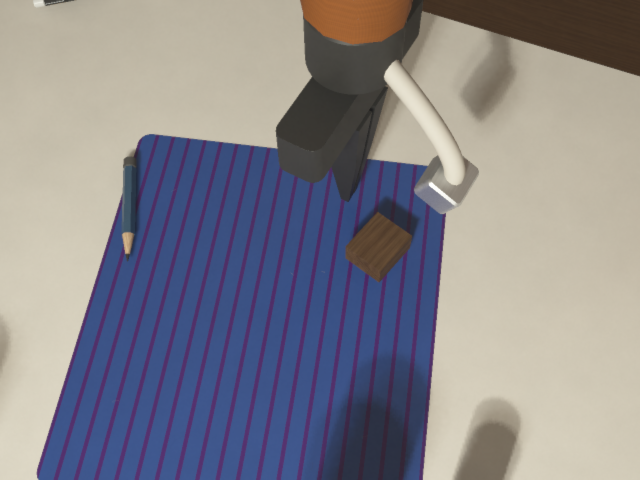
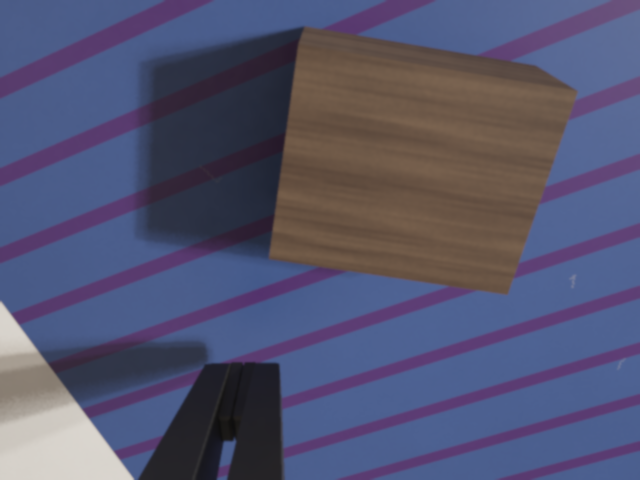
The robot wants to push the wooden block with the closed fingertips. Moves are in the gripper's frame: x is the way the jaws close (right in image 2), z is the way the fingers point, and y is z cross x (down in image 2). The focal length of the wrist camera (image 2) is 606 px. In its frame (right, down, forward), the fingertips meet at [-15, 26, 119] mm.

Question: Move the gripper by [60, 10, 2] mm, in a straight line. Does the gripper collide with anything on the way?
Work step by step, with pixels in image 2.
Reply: Path of the gripper's tip: [245, 372] to [544, 401]
Height above the table: 11 mm to 9 mm
Nothing is in the way.
Answer: No.
